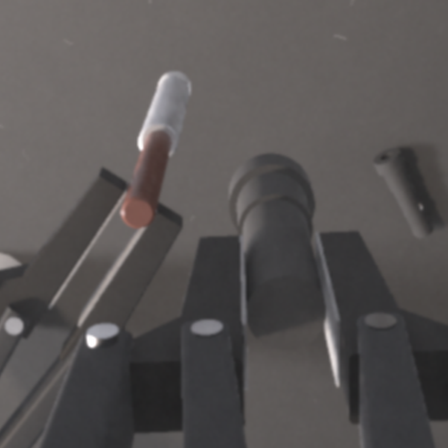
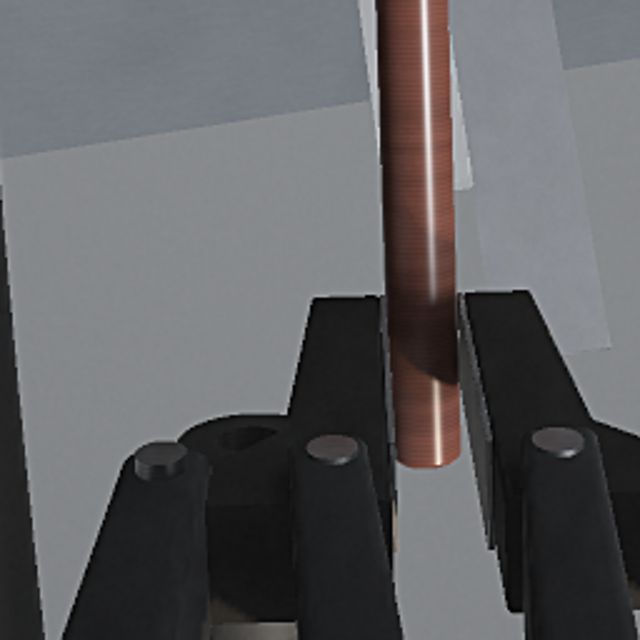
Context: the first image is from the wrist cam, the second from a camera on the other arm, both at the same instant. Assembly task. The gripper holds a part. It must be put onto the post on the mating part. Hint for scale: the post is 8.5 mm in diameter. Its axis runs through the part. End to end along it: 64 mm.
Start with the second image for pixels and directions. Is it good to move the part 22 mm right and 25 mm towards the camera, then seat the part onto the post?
Yes. It's already straight, so go ahead.
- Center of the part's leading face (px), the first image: (270, 192)
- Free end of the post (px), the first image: (138, 213)
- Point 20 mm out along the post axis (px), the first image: (129, 244)
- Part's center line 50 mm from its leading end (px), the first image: (281, 279)
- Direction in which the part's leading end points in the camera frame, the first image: [-0.03, -0.21, 0.98]
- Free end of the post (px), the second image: (425, 457)
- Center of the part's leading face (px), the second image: (249, 438)
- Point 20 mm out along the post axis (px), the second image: (430, 620)
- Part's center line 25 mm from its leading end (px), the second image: (256, 616)
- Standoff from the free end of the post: 6 mm
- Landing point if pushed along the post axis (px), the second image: (247, 394)
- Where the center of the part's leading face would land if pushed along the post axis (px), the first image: (269, 184)
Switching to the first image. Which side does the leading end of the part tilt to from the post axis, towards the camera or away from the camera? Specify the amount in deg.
0°
